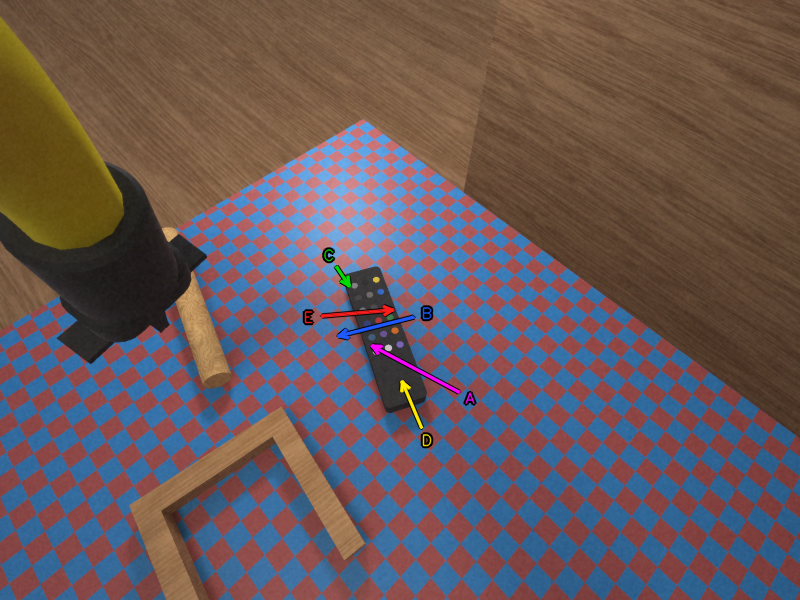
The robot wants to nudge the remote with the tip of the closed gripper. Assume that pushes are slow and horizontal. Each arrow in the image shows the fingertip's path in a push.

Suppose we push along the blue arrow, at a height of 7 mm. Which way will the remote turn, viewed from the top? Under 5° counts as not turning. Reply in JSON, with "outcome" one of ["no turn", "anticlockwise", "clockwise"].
{"outcome": "anticlockwise"}
